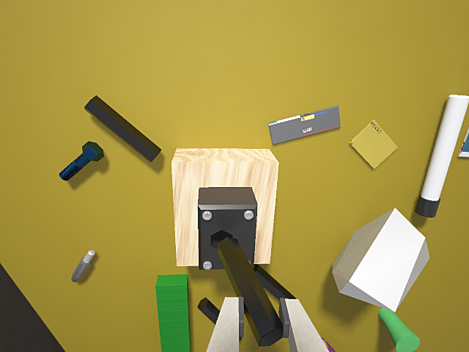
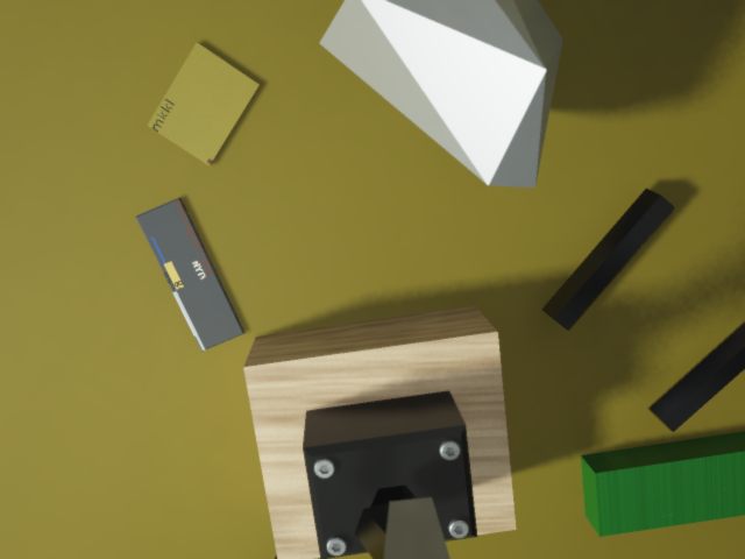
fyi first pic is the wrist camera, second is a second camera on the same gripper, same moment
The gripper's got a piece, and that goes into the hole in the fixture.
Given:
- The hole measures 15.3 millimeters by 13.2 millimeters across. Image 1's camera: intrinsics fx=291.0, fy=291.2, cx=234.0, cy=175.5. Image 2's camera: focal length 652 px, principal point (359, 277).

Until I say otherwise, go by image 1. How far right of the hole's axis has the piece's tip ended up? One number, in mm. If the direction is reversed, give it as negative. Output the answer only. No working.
3
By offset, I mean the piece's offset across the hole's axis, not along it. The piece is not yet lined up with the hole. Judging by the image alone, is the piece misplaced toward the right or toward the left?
Toward the right
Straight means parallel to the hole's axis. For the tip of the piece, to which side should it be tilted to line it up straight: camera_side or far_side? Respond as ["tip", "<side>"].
["tip", "far_side"]
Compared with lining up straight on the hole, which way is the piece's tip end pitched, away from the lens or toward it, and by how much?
Toward the lens, 13°
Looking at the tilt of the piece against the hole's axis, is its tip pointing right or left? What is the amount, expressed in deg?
Left, 16°
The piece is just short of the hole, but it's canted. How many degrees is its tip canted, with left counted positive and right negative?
+16°
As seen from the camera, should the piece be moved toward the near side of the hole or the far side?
far
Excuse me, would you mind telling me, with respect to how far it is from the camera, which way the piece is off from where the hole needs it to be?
Too near the camera
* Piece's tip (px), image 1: (226, 245)
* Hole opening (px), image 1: (221, 240)
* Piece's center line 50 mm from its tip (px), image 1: (267, 327)
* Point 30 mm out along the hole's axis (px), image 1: (224, 274)
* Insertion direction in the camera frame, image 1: [-0.08, -0.36, 0.93]
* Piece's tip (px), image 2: (378, 527)
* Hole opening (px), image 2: (394, 508)
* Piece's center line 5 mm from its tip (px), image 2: (382, 532)
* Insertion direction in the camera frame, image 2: [-0.04, -0.20, 0.98]
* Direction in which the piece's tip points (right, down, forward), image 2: [-0.19, 0.13, 0.97]
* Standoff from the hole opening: 12 mm
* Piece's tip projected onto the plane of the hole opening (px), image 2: (375, 503)
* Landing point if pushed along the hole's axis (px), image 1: (225, 233)
